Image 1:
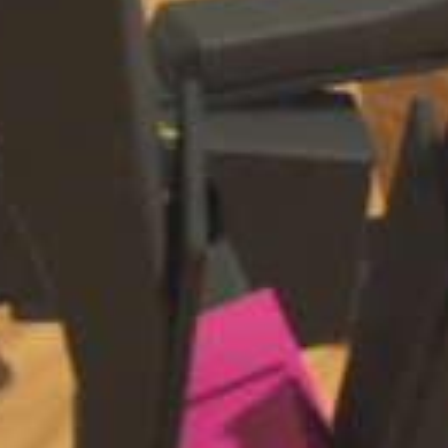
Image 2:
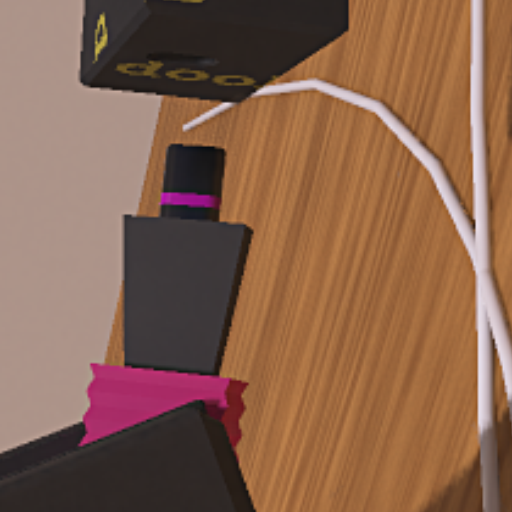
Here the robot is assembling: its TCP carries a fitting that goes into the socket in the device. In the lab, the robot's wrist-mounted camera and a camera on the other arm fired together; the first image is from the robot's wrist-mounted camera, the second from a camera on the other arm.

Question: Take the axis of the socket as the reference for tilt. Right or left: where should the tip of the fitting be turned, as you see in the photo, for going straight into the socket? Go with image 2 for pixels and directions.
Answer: left
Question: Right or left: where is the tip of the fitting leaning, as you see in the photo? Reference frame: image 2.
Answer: right
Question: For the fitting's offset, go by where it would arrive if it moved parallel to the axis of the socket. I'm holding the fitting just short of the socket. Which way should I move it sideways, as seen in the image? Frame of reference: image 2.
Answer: Left.
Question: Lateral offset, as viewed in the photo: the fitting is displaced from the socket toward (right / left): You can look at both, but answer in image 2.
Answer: Right
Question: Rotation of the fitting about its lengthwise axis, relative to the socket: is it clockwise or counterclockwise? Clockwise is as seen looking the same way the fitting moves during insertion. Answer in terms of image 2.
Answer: Counterclockwise
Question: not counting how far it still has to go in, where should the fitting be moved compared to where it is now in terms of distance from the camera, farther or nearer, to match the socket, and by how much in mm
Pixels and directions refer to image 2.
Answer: farther, 1.0 mm
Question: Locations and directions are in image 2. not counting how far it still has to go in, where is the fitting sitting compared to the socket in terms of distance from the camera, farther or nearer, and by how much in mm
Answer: nearer, 1.0 mm
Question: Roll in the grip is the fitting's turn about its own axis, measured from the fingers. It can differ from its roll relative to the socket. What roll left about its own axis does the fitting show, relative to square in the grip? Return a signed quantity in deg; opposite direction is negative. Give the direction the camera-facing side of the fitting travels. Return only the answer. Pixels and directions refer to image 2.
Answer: +27.8
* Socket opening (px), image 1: [202, 218]
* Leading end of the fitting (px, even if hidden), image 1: [224, 277]
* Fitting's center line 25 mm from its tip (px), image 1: [249, 413]
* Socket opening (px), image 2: [182, 59]
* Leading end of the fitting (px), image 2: [196, 148]
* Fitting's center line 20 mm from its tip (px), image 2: [172, 366]
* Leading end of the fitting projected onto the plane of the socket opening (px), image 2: [201, 57]
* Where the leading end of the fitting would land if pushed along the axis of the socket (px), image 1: [217, 235]
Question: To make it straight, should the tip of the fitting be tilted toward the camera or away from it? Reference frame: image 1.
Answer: The tip should be tilted 3.0° toward the camera.
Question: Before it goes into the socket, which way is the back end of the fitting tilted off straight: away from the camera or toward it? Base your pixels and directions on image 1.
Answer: The back end is tilted 3.0° toward the camera.
